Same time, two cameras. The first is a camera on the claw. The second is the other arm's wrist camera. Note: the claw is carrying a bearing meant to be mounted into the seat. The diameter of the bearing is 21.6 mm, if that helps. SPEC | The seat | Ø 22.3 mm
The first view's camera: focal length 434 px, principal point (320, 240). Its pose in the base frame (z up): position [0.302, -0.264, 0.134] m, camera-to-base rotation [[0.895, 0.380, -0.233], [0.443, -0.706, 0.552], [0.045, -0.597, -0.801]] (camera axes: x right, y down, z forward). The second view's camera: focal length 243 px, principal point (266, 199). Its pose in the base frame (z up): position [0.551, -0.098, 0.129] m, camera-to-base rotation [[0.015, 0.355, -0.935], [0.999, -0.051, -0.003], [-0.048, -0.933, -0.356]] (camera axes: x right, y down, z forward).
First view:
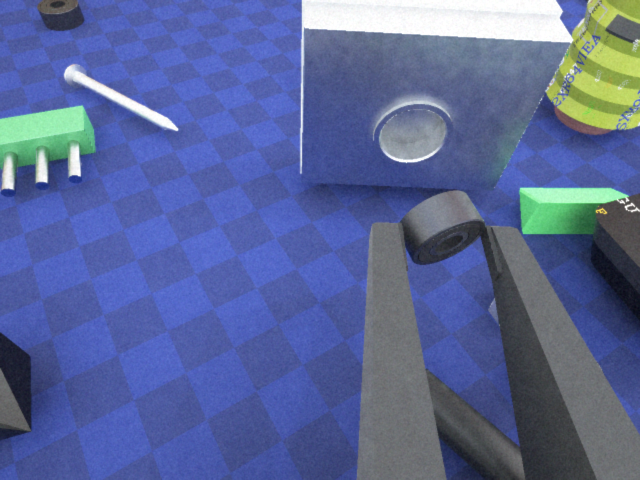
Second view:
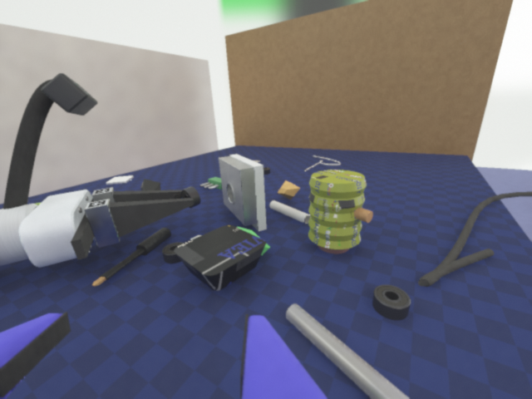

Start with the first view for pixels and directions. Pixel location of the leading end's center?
(432, 215)
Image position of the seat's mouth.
(412, 137)
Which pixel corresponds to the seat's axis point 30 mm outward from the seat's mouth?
(423, 201)
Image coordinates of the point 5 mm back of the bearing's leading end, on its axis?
(440, 229)
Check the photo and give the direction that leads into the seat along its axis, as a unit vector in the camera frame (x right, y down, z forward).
[0.02, -0.80, 0.60]
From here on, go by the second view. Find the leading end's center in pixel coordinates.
(194, 195)
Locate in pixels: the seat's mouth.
(229, 193)
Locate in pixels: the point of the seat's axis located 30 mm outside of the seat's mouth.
(204, 198)
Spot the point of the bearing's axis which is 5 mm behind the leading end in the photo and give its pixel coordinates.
(190, 197)
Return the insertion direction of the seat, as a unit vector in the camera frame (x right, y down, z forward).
[0.90, -0.20, 0.40]
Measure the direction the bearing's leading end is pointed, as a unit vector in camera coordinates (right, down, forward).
[0.67, -0.39, 0.64]
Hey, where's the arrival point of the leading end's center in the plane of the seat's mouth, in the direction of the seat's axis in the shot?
(229, 189)
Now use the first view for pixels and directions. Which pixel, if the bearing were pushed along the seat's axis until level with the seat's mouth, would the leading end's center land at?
(416, 124)
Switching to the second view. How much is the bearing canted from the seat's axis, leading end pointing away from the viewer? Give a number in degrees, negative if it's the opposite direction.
18.5
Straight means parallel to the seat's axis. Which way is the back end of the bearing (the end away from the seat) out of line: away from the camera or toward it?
Toward it
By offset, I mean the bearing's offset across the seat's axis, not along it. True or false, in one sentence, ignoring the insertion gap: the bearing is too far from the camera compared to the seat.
False, it is not too far from the camera.
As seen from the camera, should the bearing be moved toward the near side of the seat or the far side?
far
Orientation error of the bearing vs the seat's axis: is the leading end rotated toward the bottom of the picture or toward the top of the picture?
up
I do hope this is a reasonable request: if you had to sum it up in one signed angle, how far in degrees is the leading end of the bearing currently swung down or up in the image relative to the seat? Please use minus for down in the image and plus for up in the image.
+12.4°
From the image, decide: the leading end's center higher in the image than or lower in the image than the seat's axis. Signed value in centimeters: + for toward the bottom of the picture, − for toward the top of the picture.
-0.51
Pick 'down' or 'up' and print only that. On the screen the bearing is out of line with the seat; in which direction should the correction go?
down
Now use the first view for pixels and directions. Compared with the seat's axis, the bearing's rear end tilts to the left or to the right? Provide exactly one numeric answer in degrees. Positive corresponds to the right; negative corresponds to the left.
17.9
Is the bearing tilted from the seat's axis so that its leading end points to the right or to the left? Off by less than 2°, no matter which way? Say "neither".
left
